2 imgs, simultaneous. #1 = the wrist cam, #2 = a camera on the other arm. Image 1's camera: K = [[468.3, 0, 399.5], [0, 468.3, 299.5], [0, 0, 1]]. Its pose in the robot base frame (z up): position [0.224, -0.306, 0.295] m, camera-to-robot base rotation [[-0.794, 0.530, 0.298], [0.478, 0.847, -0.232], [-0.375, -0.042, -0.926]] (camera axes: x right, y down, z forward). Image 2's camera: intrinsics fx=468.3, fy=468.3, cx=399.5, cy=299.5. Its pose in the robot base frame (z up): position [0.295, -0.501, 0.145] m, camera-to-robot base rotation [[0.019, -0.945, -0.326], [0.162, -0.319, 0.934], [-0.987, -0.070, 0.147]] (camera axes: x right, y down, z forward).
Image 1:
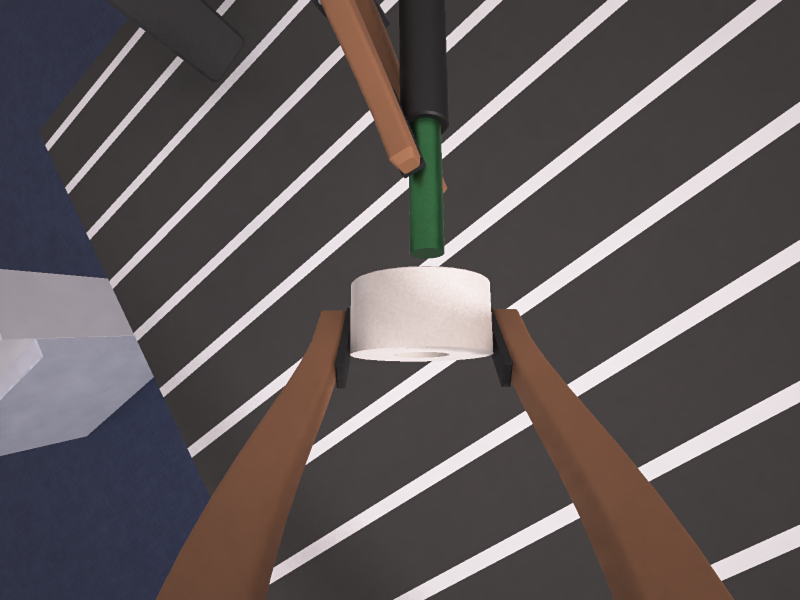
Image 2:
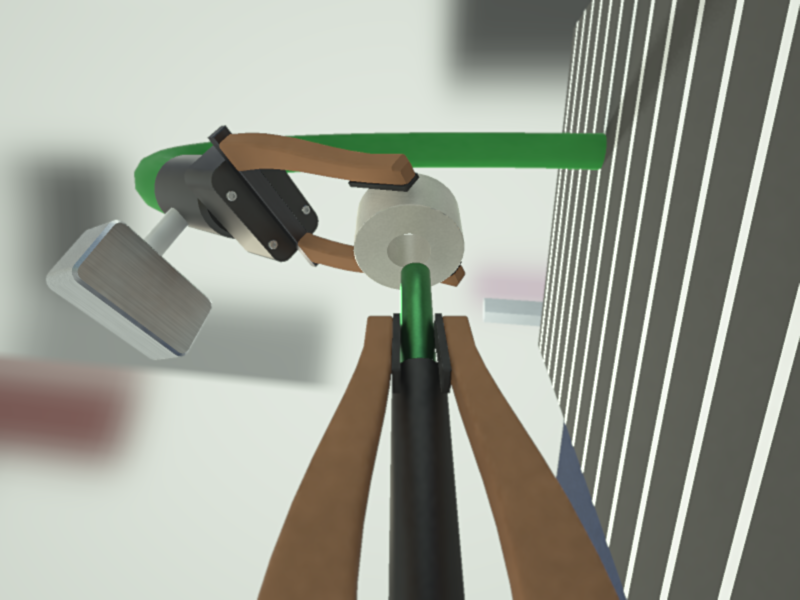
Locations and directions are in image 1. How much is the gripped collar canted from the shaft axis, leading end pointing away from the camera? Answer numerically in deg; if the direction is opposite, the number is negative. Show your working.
Leading end at [420, 285]
10 mm back along its center line: [420, 319]
If it were straight, that would be at [420, 319]
The difference has a component of 0.0 px closer to the camera
At about 0.6 px/mm, that's 0.0 / 0.6 = 0.0 mm
Its tail end leans asin(0.0 / 10) = 0° that way
Answer: 0
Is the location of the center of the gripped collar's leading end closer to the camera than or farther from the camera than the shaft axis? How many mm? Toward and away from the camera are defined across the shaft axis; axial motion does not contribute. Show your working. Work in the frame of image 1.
Image 1: leading end at [420, 285], shaft at [427, 253]
Image 2: leading end at [409, 251], shaft at [415, 273]
Let g be the gap along the axis, d the offset away from image 1's camera, and s the offset to the right in image 1
s ≈ -2.2 mm
In image 1 it looks 9.1 mm out along the axis: 0.95 g + 0.31 d = 9.1
In image 2 it looks -2.0 mm across the axis (right is positive): 0.94 d + 0.34 s = -2.0
Solving: g = 10.0 mm, d = -1.3 mm
Answer: Closer, 1.3 mm
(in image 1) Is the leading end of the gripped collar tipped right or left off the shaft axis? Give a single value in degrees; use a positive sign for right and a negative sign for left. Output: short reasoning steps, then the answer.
Leading end at [420, 285]
10 mm back along its center line: [420, 319]
If it were straight, that would be at [420, 319]
The difference has a component of 0.0 px right
At about 3.53 px/mm, that's 0.0 / 3.53 = 0.0 mm
Its tail end leans asin(0.0 / 10) = 0° that way
Answer: 0
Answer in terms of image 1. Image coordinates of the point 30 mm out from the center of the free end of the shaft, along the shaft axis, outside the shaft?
[429, 355]
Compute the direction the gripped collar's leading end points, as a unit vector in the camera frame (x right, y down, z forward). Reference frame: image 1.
[-0.01, -0.98, 0.22]
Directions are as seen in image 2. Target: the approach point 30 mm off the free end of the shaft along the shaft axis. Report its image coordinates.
[413, 221]
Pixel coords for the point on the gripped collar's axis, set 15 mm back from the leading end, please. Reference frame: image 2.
[408, 226]
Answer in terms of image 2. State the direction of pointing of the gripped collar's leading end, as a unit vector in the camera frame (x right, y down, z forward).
[0.00, 0.71, -0.70]
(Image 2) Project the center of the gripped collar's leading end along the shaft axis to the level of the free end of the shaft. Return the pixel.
[409, 270]
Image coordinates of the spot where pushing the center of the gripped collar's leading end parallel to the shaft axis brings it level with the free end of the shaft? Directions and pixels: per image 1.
[419, 252]
